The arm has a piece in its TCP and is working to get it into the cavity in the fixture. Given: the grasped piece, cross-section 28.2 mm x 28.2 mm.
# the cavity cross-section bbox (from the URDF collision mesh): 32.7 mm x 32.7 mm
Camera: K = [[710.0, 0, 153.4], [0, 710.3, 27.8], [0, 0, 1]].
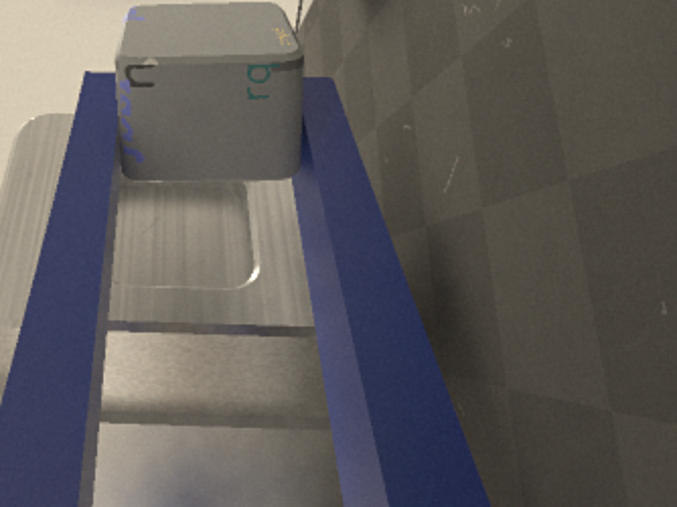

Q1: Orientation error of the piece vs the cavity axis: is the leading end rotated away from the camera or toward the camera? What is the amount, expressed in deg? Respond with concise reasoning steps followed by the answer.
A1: Leading end at [207, 141]
20 mm back along its center line: [206, 31]
If it were straight, that would be at [214, 49]
The difference has a component of 21.8 px away from the camera
At about 3.75 px/mm, that's 21.8 / 3.75 = 5.8 mm
Its back end leans asin(5.8 / 20) = 17° that way, so its leading end points toward the camera
Final answer: 17° toward

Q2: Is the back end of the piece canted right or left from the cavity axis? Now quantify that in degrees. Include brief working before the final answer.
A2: Leading end at [207, 141]
20 mm back along its center line: [206, 31]
If it were straight, that would be at [214, 49]
The difference has a component of 9.3 px left
At about 6.3 px/mm, that's 9.3 / 6.3 = 1.5 mm
Its back end leans asin(1.5 / 20) = 4° that way, so its leading end points right
Final answer: 4° left

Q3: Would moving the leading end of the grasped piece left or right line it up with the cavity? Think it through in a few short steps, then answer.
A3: Leading end at [207, 141], cavity at [178, 220]
Gap along the axis ≈ 42.3 mm
Pushed straight in, it lands at [196, 288]
Its miss has a component of 22.1 px right
Scale that way ≈ 4.62 px/mm
Offset = 22.1 / 4.62 = 4.8 mm
Final answer: left

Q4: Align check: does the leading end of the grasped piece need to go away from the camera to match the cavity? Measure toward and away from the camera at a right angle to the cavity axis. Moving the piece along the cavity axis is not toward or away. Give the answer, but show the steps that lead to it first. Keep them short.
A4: Leading end at [207, 141], cavity at [178, 220]
Gap along the axis ≈ 42.3 mm
Pushed straight in, it lands at [196, 288]
Its miss has a component of 66.0 px toward the camera
Scale that way ≈ 3.87 px/mm
Offset = 66.0 / 3.87 = 17.1 mm
Final answer: yes

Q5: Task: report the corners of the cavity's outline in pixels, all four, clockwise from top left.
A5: [112, 164], [245, 168], [257, 285], [100, 281]

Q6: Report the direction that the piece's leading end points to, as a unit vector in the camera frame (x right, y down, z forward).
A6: [0.04, 0.95, 0.32]

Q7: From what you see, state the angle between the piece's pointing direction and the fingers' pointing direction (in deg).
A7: 107

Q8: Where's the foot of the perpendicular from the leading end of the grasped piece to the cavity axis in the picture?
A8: [185, 76]
